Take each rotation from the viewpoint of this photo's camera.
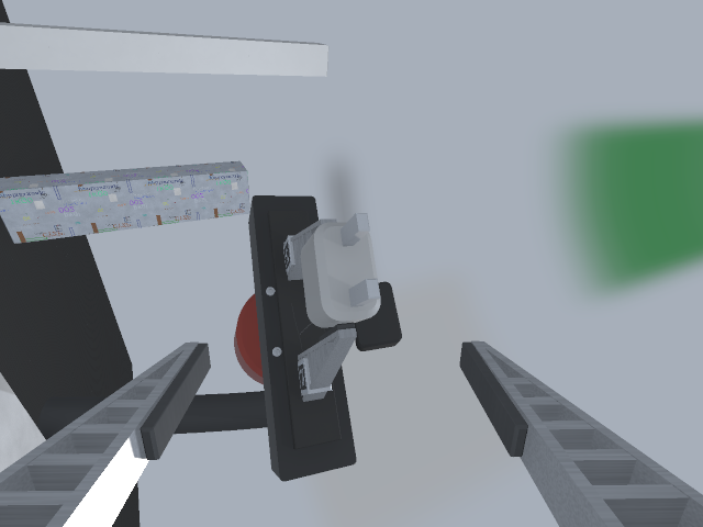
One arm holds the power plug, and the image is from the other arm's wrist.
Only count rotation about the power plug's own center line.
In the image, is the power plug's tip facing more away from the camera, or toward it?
Toward
